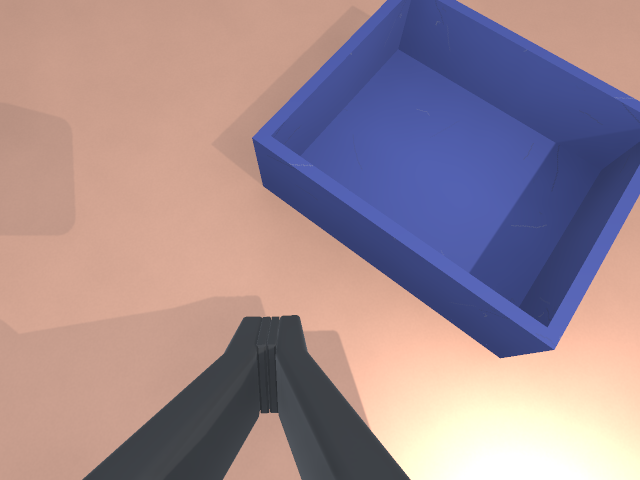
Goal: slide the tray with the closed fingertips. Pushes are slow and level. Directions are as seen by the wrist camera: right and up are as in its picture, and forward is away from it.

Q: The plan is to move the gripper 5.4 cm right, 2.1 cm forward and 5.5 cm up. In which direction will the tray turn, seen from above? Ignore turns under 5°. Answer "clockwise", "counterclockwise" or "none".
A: none
